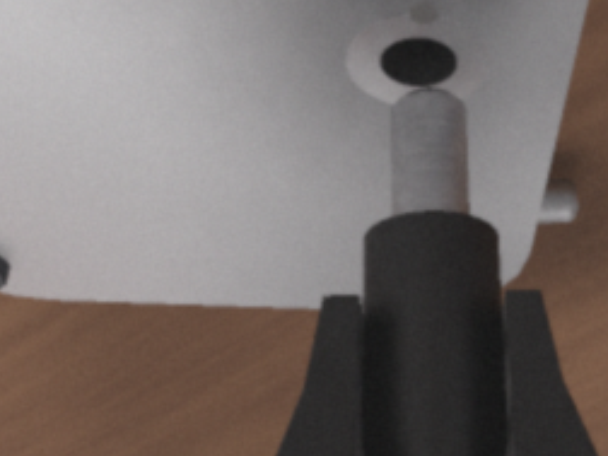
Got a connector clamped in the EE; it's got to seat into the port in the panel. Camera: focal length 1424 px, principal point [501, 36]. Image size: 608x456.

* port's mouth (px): [418, 62]
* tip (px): [428, 100]
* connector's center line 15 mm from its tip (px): [432, 294]
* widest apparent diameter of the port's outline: 78 px
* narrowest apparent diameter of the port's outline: 49 px
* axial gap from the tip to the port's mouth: 2.1 mm
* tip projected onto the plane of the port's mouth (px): [428, 78]
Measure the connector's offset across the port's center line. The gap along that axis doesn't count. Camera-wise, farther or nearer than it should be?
Farther
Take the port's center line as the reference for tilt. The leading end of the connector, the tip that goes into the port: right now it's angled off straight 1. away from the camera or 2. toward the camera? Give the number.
2
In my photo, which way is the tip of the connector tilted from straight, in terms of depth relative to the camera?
Toward the camera
